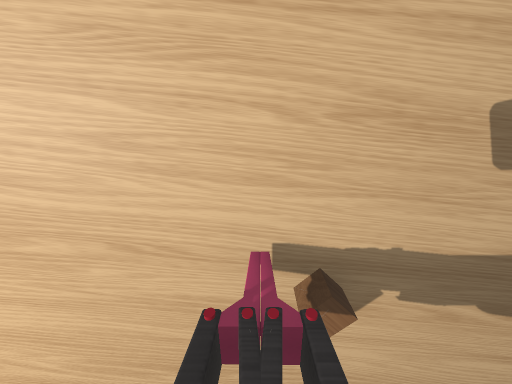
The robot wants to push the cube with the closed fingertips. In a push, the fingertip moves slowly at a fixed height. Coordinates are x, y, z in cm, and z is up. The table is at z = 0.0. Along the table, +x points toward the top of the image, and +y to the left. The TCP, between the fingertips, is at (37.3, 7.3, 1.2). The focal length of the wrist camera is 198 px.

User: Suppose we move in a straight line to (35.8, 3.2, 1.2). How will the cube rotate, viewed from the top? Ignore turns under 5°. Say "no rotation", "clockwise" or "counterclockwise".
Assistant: clockwise

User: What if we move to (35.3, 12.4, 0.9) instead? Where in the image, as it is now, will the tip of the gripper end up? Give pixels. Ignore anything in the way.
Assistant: (185, 286)

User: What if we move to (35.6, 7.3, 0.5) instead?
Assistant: (259, 280)
